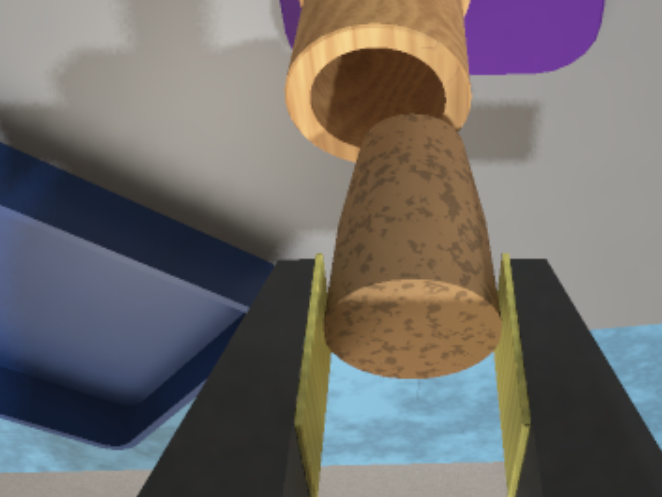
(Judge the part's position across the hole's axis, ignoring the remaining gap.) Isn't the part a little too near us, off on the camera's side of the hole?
No
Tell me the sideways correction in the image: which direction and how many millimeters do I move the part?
Left, 5.3 mm
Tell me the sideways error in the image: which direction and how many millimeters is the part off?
Right, 5.3 mm
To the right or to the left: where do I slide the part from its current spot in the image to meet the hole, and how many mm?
To the left, 5.3 mm
